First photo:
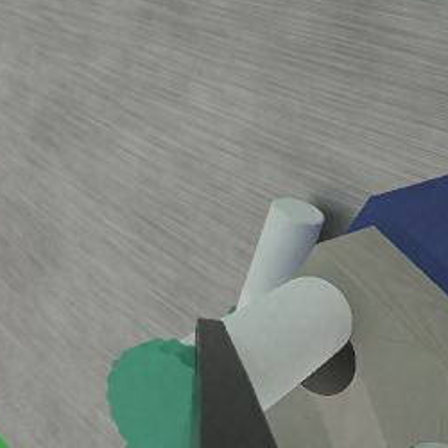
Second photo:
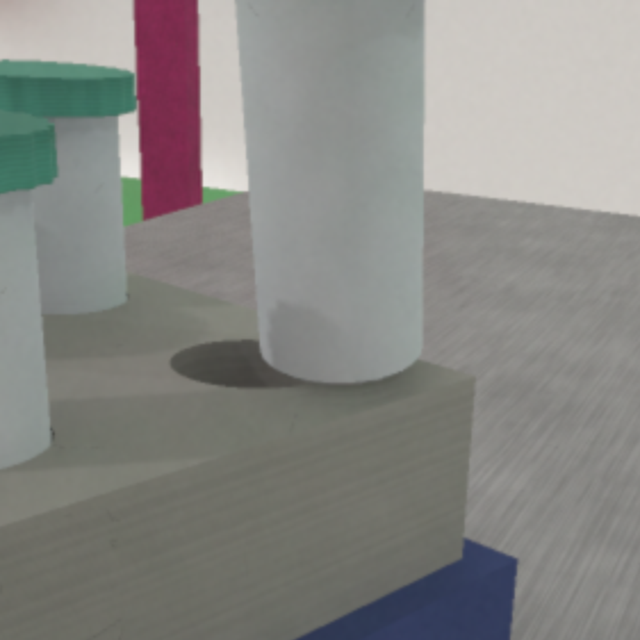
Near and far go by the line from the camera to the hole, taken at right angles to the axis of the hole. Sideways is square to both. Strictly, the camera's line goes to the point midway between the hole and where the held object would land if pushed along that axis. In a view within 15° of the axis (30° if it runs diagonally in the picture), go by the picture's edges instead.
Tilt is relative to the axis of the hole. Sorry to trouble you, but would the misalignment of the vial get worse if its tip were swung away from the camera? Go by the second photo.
Yes
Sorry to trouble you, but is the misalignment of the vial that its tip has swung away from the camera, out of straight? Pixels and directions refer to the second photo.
Yes
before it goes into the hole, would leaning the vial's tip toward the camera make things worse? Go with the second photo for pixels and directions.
no
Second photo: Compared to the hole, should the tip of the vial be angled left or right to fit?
Left.
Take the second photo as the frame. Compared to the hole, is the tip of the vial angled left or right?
Right.
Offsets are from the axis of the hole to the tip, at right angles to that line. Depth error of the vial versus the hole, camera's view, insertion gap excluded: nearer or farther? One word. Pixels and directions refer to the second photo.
nearer
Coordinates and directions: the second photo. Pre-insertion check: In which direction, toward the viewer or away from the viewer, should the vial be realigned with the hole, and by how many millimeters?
Away from the viewer, 1.9 mm
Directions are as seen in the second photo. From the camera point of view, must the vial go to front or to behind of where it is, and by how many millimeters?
To behind, 1.9 mm
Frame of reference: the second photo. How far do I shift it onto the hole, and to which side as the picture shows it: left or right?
14.3 mm to the left
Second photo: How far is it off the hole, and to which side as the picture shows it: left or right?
14.3 mm to the right
